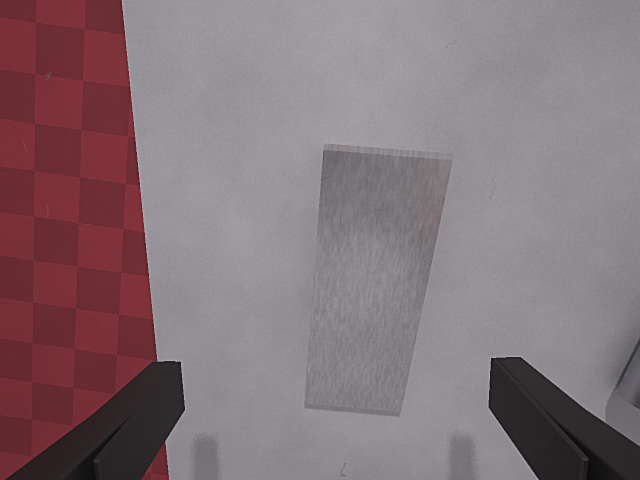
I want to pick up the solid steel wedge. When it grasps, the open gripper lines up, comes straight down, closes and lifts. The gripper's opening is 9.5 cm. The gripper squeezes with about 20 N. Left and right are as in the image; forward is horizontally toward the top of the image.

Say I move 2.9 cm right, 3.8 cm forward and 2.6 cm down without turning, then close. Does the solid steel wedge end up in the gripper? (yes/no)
yes
